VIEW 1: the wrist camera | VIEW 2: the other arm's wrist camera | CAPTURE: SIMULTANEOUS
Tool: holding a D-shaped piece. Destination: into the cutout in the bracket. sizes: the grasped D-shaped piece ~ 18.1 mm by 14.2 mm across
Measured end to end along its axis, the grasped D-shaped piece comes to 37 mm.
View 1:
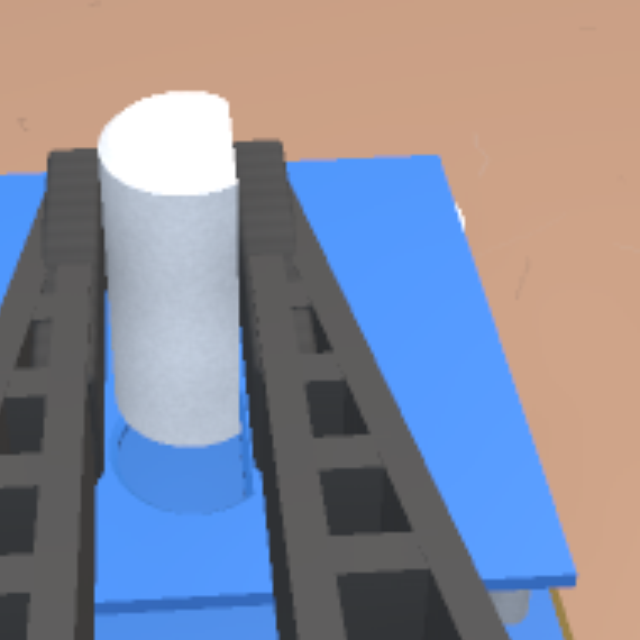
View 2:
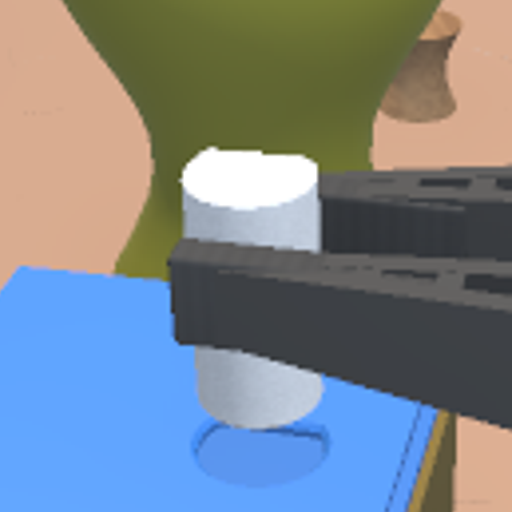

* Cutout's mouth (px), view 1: (194, 443)
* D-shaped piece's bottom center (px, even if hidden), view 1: (192, 394)
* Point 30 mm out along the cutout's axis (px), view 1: (189, 250)
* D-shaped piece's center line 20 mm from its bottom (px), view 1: (187, 262)
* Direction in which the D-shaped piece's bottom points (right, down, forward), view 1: [0.02, 0.88, 0.48]
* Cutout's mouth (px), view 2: (260, 443)
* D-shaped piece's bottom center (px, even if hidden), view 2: (260, 397)
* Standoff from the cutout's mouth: 9 mm
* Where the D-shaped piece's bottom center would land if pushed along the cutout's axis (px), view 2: (262, 444)
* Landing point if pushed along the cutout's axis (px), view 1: (193, 446)
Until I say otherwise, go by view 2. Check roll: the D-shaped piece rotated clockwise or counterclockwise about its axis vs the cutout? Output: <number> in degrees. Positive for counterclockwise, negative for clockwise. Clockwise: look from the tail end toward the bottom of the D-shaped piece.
0
